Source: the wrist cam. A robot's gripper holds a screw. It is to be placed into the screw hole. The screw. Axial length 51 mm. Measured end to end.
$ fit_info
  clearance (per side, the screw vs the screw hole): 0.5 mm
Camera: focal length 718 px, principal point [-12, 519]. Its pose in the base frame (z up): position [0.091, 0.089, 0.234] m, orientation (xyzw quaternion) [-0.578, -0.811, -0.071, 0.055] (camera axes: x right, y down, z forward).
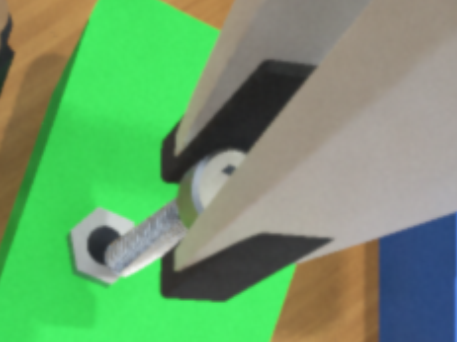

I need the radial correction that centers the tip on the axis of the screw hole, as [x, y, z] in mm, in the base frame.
[-2.5, -3.7, 0.0]
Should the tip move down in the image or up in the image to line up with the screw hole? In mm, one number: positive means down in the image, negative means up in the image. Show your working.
Tip at [121, 257], screw hole at [105, 245]
Gap along the axis ≈ 3.2 mm
Pushed straight in, it lands at [116, 262]
Its miss has a component of 16.0 px down in the image
Scale that way ≈ 4.47 px/mm
Offset = 16.0 / 4.47 = 3.6 mm
Answer: -3.6
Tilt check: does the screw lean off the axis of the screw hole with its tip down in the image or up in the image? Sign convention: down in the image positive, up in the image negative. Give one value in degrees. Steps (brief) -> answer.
Tip at [121, 257]
30 mm back along its center line: [176, 223]
If it were straight, that would be at [179, 207]
The difference has a component of 15.8 px down in the image
At about 5.59 px/mm, that's 15.8 / 5.59 = 2.8 mm
Its rear end leans asin(2.8 / 30) = 5° that way, so its tip points up in the image
Answer: -5
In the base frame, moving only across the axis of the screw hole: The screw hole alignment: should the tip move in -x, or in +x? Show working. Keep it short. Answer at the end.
Move right ≈ -2.7 mm, along [-0.33, 0.94, 0.00]
Move down in the image ≈ -3.6 mm, along [0.94, 0.33, 0.00]
x: -2.7 × -0.33 + -3.6 × 0.94 = -2.5 mm
Answer: -x
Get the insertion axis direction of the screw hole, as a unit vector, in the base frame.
[0.00, 0.00, -1.00]
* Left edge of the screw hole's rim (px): [86, 244]
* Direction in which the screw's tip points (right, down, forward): [-0.15, -0.15, 0.98]
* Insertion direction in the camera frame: [-0.17, -0.05, 0.98]
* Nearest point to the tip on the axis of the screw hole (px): [110, 240]
